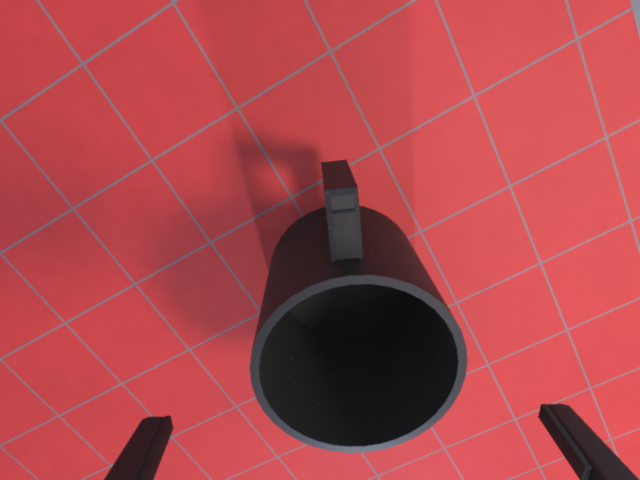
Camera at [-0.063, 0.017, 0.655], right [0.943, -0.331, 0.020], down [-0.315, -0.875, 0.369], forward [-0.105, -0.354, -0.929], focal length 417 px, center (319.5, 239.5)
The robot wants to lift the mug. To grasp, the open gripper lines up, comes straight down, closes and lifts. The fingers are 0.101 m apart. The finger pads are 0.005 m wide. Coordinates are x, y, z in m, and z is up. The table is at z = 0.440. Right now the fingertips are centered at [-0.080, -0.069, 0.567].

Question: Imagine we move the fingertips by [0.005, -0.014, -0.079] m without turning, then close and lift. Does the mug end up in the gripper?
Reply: Yes
